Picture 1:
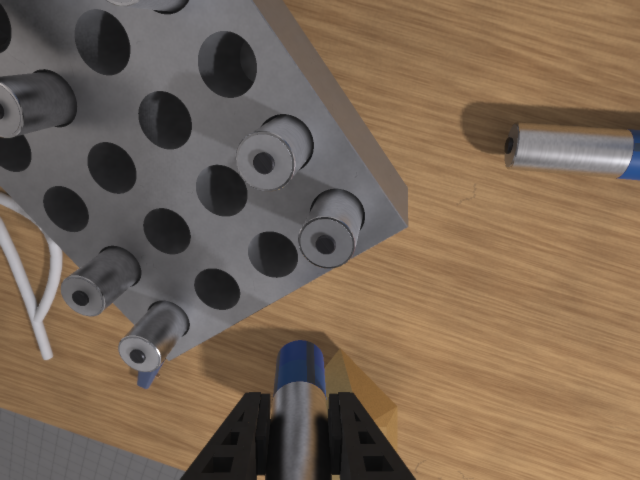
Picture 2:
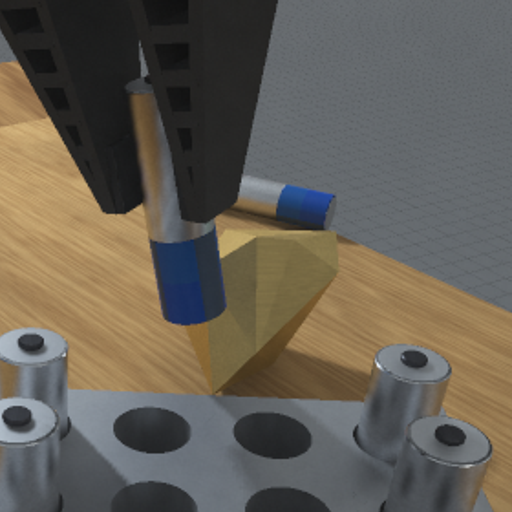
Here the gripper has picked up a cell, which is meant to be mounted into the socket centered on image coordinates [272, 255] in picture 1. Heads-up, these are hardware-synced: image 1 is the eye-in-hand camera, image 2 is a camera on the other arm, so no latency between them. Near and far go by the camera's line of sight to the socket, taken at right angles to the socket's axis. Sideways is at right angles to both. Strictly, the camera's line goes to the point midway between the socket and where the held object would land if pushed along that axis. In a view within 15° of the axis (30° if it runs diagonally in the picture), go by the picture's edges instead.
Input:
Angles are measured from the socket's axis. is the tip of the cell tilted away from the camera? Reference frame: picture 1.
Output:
yes
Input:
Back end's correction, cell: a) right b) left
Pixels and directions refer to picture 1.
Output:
b
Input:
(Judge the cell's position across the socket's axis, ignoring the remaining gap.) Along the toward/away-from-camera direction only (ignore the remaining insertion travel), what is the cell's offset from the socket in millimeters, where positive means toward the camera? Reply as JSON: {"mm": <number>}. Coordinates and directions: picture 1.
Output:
{"mm": -23.4}
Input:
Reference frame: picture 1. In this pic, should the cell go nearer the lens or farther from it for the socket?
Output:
Nearer
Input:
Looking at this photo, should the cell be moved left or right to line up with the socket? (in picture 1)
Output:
It should be moved left.
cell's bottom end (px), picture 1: [300, 359]
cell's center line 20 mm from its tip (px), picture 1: [299, 405]
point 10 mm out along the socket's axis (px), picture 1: [263, 271]
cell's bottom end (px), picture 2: [194, 310]
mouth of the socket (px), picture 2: [152, 429]
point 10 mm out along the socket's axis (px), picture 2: [155, 388]
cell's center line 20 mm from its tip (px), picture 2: [180, 226]
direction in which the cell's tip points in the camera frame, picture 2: [0.19, 0.84, 0.51]
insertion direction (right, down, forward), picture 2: [-0.04, 0.82, 0.57]
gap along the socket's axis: 11.2 mm
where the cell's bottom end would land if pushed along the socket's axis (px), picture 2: [190, 354]
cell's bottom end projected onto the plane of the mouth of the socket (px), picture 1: [307, 336]
